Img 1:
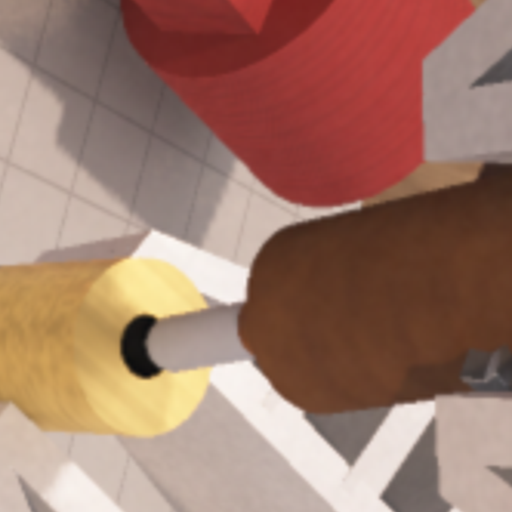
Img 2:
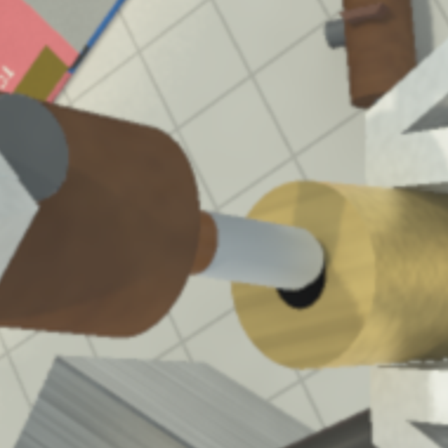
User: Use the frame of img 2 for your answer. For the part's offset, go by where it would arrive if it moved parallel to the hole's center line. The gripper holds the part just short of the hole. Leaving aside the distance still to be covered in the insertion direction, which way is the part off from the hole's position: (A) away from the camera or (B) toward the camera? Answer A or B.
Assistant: B
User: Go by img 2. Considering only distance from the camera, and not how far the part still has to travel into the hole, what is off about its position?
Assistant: It is too close to the camera
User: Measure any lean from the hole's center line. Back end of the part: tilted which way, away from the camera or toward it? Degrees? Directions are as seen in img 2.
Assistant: Away from the camera, 3.9°
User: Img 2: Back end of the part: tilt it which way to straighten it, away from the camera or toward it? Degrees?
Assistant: Toward the camera, 3.9°
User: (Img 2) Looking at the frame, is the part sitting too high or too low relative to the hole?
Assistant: Too high
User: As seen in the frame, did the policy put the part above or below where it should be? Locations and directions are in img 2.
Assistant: Above
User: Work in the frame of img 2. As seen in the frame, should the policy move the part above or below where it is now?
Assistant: Below
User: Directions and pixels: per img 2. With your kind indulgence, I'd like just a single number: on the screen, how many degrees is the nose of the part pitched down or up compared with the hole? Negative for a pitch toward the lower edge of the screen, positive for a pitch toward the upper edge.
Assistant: -5.6°
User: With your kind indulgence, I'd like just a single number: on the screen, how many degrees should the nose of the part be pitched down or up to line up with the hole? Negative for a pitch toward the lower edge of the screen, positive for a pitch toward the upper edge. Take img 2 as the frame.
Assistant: +5.6°
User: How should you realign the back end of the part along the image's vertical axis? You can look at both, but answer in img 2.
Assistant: Tilt it down
